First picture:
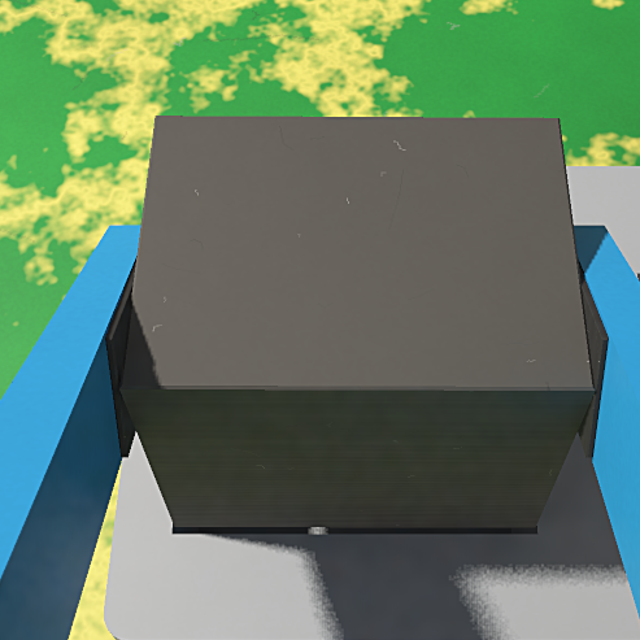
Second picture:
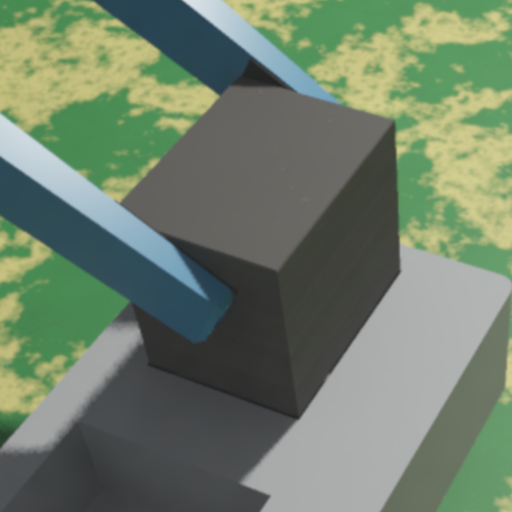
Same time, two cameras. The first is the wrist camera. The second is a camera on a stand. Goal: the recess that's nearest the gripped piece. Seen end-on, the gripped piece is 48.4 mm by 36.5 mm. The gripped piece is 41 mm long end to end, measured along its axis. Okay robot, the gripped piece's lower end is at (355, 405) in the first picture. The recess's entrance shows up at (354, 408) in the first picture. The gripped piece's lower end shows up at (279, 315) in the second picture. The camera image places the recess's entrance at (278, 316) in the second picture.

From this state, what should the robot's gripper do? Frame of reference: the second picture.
It's lined up and straight, so push it straight in.
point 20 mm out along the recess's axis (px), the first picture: (354, 340)
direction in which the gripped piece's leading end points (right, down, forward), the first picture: [-0.01, 0.53, 0.85]
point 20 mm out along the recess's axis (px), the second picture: (268, 248)
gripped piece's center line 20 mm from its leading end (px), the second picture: (268, 247)
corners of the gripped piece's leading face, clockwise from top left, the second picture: (262, 225), (400, 269), (298, 418), (149, 363)
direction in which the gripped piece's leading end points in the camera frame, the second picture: [0.01, 0.62, 0.79]
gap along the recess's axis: 0 mm
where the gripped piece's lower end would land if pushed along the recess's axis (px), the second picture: (279, 316)
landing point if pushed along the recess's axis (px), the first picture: (355, 406)
